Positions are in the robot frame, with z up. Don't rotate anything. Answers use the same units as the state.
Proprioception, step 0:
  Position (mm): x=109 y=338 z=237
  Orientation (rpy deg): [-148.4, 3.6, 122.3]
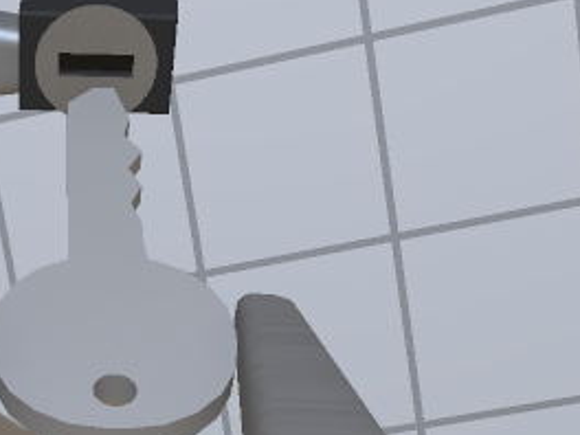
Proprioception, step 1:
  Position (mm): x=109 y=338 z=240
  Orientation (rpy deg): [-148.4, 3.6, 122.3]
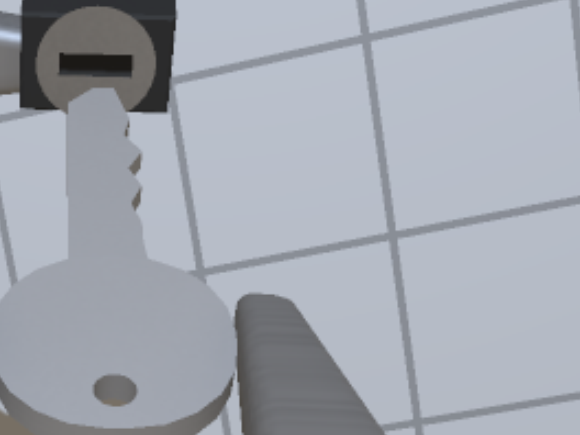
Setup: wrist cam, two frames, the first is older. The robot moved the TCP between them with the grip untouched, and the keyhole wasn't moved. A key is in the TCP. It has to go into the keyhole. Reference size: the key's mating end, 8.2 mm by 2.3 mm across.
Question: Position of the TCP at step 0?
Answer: x=109 y=338 z=237
